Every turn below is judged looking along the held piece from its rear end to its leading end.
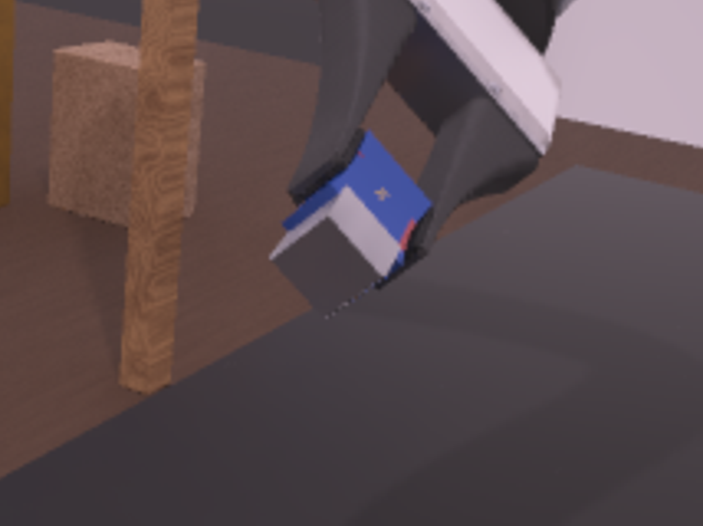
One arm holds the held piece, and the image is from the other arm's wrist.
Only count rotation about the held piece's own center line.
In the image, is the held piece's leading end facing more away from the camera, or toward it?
Toward
